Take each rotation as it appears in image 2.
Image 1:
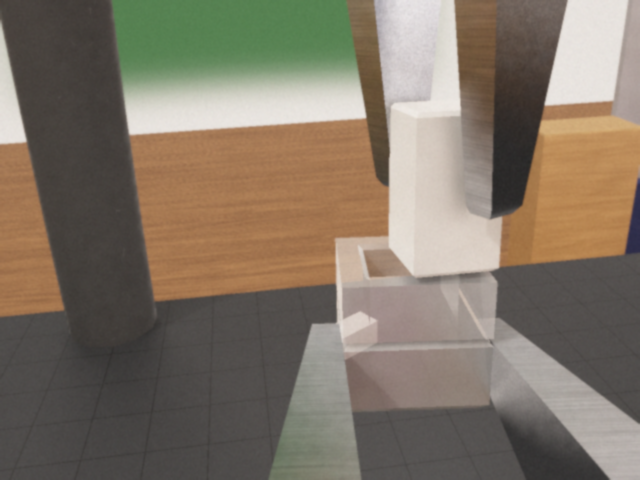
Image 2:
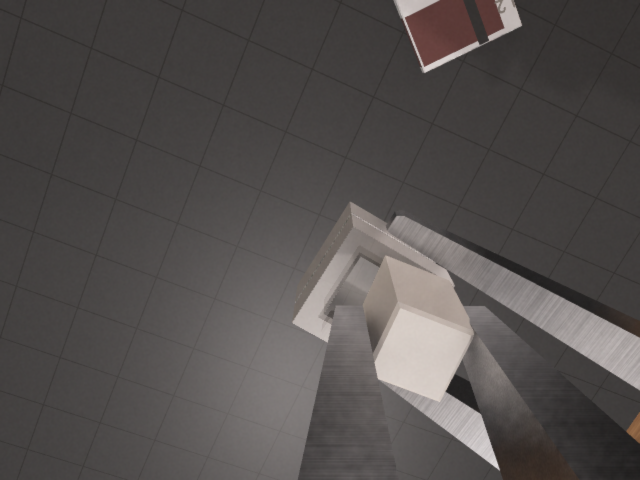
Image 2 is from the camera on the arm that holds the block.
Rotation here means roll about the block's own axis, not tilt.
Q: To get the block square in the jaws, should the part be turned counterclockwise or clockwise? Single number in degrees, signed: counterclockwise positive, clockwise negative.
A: 22
